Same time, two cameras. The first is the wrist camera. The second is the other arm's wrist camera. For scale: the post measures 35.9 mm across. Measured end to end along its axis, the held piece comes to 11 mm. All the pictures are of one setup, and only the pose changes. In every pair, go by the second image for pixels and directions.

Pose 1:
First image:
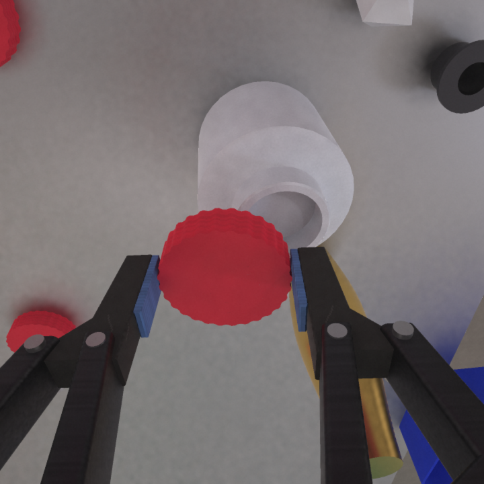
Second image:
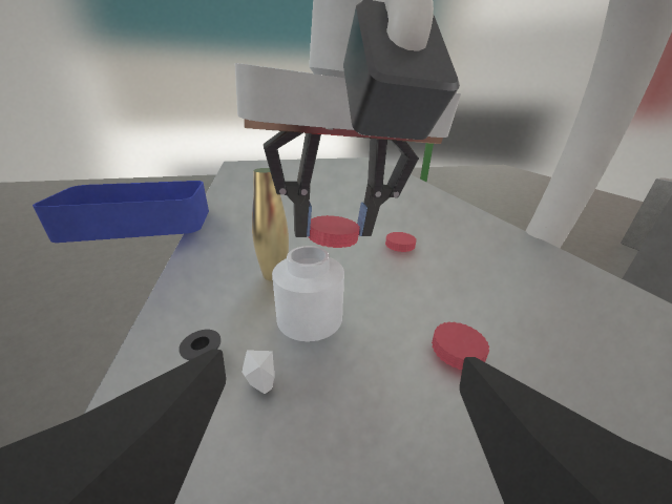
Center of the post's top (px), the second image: (308, 255)

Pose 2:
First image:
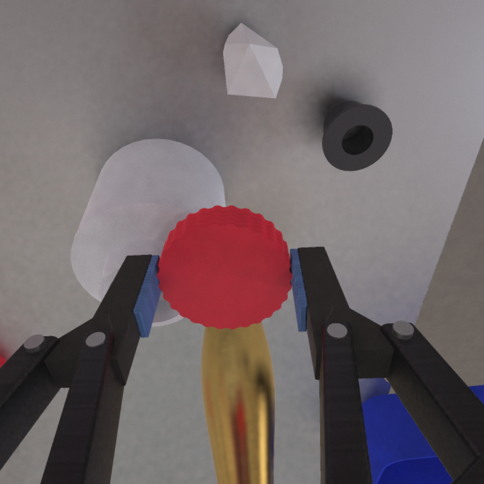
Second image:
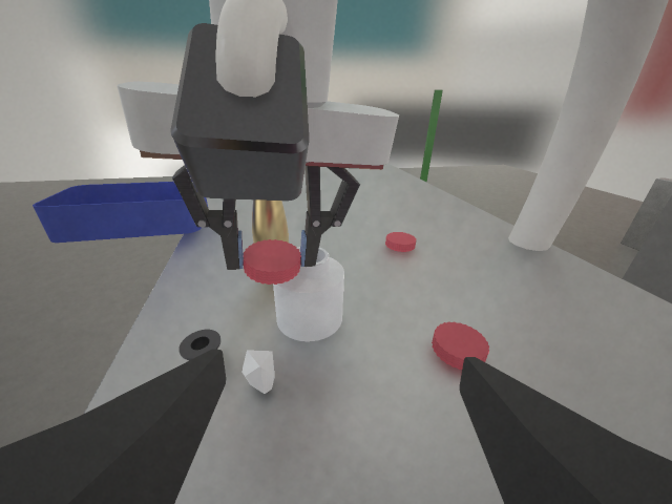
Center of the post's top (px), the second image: (308, 255)

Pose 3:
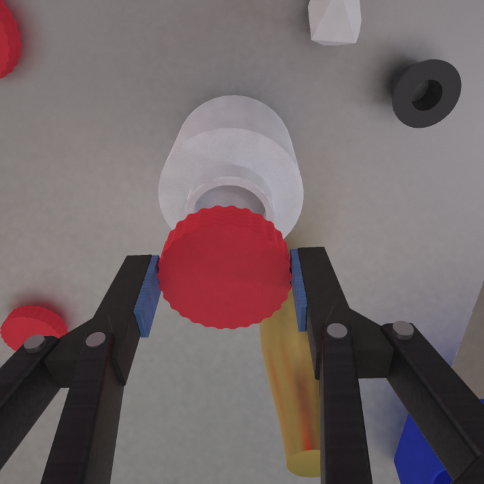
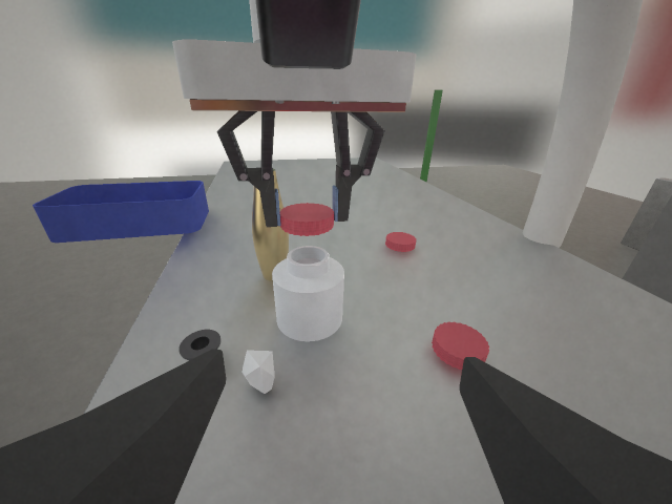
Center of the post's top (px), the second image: (308, 255)

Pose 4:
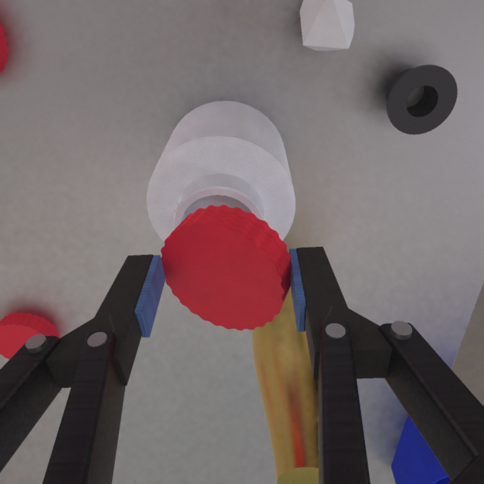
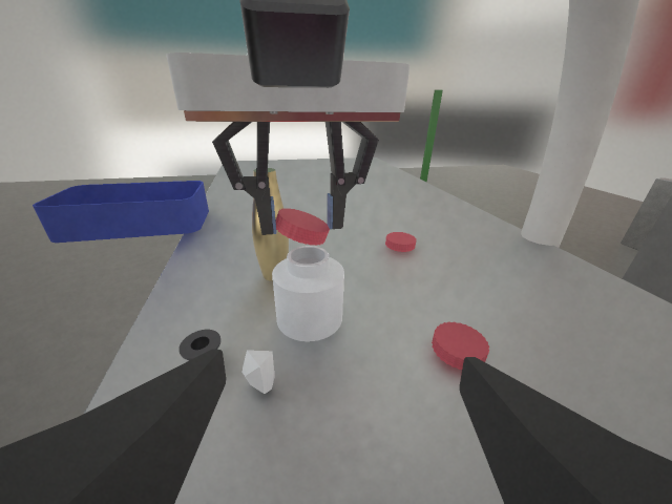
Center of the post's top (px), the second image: (308, 255)

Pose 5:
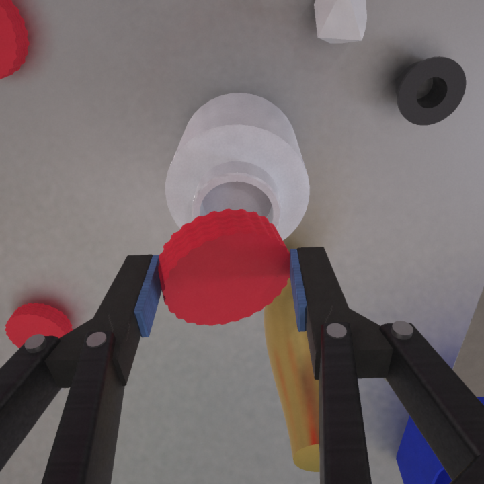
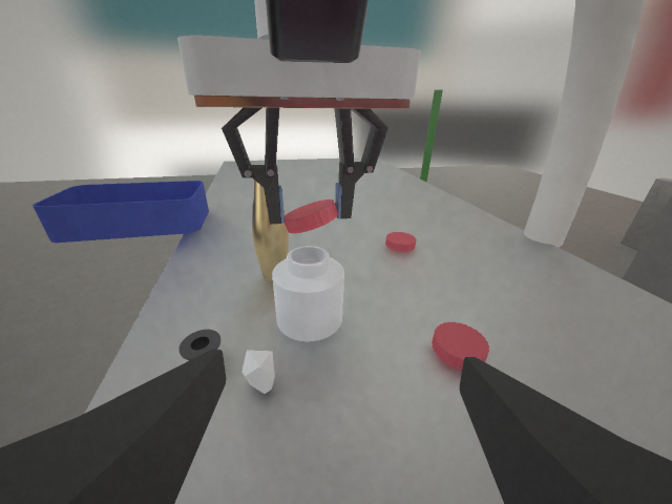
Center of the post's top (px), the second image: (308, 255)
